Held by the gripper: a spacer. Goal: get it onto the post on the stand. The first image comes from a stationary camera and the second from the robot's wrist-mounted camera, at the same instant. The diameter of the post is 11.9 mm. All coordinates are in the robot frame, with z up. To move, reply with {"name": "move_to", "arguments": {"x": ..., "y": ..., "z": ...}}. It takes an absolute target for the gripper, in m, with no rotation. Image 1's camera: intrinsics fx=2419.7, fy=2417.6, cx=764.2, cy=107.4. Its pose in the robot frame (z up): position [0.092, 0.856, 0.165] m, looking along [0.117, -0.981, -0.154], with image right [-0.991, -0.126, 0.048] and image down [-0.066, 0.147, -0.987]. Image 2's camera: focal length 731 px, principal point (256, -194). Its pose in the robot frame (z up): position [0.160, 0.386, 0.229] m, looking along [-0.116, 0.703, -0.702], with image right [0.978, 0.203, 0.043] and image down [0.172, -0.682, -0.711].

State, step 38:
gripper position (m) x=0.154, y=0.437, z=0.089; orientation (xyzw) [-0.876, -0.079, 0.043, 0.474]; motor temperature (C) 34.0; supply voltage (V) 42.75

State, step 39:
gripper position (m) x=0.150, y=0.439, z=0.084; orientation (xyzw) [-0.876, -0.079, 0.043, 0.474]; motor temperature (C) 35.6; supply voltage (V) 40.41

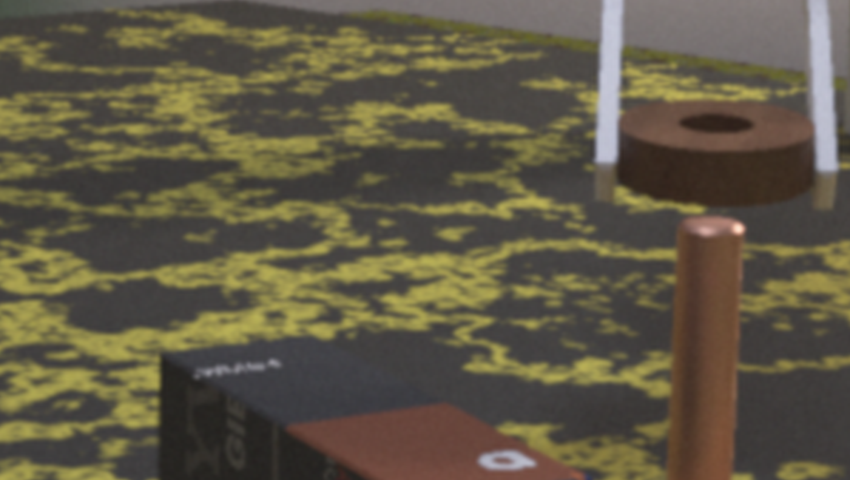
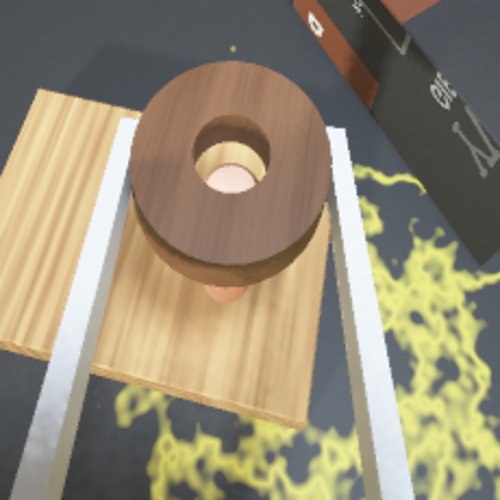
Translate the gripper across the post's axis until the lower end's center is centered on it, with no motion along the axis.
{"name": "move_to", "arguments": {"x": 0.150, "y": 0.439, "z": 0.084}}

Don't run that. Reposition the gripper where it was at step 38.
{"name": "move_to", "arguments": {"x": 0.154, "y": 0.437, "z": 0.089}}
